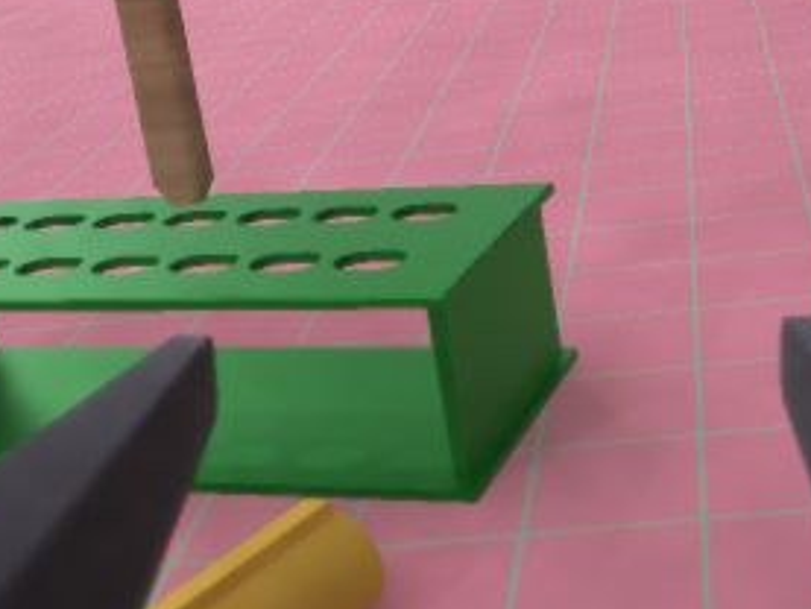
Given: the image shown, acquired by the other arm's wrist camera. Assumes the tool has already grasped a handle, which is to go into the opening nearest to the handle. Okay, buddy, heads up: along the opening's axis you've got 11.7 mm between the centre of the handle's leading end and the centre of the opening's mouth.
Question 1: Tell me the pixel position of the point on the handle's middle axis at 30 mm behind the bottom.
(154, 40)
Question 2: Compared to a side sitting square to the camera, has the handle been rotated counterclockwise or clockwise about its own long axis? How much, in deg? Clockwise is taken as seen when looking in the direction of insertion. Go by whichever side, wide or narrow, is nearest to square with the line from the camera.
Clockwise, 33.9°
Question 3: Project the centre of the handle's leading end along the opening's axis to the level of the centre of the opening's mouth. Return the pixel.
(200, 262)
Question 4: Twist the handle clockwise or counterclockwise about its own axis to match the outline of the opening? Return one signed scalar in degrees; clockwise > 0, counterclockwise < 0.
0.0
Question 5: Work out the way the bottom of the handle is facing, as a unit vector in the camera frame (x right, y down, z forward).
[0.13, 0.96, 0.26]
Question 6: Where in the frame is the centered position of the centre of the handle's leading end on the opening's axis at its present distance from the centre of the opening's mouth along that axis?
(190, 202)
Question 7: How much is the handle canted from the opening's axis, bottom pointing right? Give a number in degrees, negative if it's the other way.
-0.2
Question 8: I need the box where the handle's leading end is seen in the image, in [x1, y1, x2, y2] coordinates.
[169, 198, 205, 205]
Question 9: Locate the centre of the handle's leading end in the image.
(187, 202)
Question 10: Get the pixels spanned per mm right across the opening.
5.7
